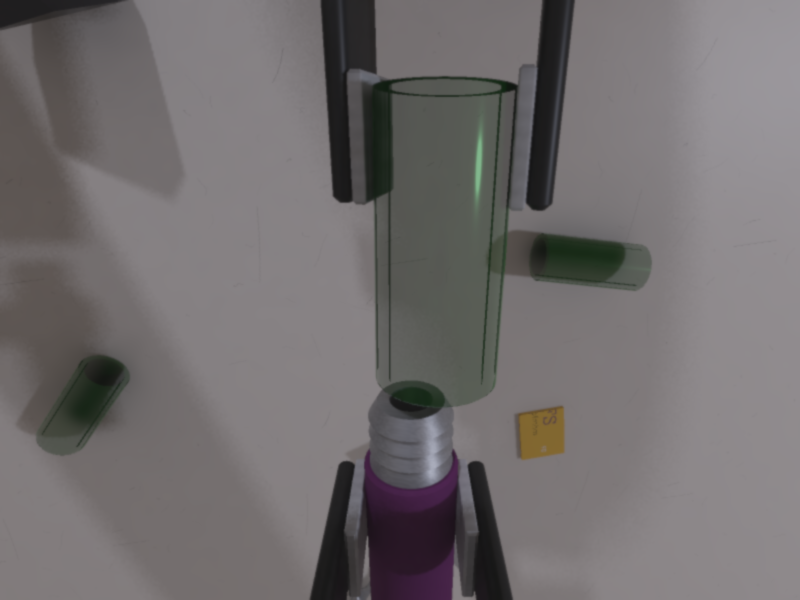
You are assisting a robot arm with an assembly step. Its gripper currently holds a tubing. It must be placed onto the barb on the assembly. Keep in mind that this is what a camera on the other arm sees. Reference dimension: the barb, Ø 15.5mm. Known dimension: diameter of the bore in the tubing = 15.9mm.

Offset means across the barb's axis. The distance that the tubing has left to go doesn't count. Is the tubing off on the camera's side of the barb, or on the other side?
the camera's side
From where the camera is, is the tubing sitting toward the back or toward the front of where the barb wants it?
front
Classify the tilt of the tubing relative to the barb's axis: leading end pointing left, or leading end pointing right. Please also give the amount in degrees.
Left, 0.7 degrees
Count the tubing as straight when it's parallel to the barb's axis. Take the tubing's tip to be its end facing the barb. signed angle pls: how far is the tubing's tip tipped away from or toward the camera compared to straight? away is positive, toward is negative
-3.6°
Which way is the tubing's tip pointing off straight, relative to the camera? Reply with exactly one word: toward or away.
toward
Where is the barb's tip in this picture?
(411, 398)
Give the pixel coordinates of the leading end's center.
(435, 376)
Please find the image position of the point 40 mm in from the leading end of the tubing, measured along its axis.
(443, 125)
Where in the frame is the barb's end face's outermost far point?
(411, 380)
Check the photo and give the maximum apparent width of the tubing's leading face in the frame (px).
120 px
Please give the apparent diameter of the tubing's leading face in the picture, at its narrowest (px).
57 px
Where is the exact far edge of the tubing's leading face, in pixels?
(434, 351)
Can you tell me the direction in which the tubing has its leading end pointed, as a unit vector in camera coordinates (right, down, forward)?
[-0.01, 0.95, 0.30]
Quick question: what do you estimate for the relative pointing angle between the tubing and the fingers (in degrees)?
3.4 degrees
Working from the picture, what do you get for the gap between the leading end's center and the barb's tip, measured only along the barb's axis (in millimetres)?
5 mm
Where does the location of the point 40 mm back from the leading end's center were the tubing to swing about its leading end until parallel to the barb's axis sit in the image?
(440, 125)
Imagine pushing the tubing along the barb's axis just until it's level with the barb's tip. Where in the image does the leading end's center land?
(435, 402)
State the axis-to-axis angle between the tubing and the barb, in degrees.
3.7 degrees
